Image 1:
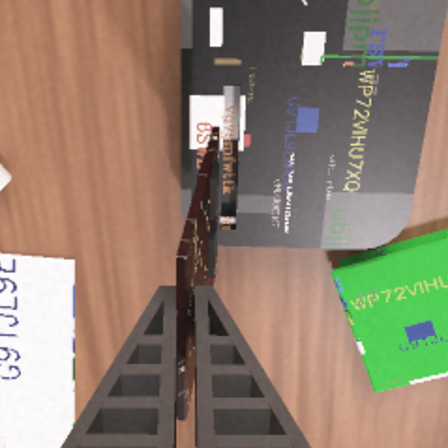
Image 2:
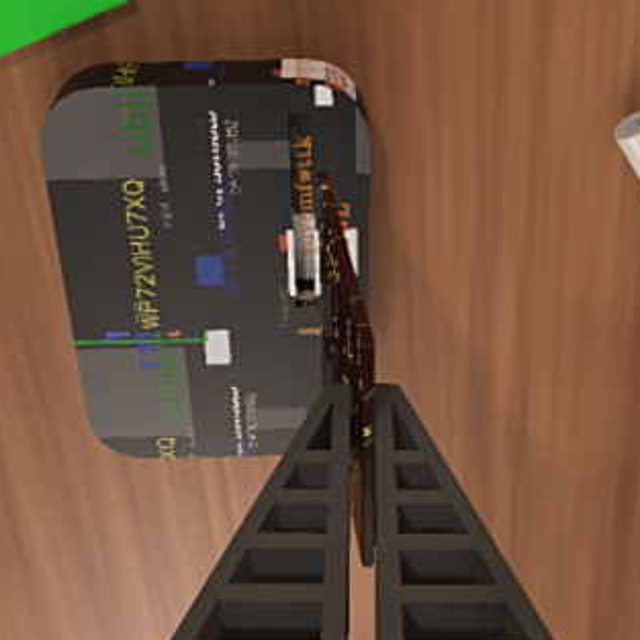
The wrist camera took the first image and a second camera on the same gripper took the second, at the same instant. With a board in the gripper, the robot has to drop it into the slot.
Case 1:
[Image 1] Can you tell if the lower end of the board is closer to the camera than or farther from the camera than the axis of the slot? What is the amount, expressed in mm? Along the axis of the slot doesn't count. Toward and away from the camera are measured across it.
0.3 mm closer
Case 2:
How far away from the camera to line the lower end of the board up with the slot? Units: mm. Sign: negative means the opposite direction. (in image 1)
0.3
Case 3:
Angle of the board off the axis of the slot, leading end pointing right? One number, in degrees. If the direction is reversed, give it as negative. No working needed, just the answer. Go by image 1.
6
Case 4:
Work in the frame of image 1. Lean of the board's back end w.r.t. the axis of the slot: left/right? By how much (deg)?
6° left
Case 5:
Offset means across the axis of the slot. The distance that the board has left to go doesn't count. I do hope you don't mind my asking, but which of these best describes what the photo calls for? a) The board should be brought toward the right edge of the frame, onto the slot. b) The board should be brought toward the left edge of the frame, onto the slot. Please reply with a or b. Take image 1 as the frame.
a
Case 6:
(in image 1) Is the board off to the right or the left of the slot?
It's off to the left.
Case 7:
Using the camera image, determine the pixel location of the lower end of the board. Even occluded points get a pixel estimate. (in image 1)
(214, 202)
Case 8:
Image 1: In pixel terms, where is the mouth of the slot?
(230, 161)
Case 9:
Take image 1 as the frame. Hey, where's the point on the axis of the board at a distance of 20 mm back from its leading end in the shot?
(202, 252)
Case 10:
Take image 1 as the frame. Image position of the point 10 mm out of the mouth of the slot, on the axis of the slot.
(230, 181)
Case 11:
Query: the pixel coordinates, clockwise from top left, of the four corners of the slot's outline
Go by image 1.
(224, 84), (241, 84), (235, 229), (220, 229)
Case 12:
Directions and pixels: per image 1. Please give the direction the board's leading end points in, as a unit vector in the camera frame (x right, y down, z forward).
[0.17, -0.54, 0.82]
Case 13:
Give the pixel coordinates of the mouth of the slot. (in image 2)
(303, 215)
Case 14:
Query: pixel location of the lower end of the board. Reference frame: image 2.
(324, 273)
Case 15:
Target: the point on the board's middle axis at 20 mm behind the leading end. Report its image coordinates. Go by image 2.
(339, 341)
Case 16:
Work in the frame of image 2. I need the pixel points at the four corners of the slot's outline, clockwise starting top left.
(288, 113), (311, 112), (316, 307), (295, 307)
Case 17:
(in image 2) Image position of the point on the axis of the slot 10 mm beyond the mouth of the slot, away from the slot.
(303, 242)
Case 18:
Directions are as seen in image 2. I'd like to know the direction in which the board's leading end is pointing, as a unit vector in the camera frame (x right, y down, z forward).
[-0.13, -0.54, 0.83]
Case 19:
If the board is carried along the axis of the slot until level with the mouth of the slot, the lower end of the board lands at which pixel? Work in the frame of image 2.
(322, 216)
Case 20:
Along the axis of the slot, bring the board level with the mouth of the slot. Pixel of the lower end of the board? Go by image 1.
(215, 159)
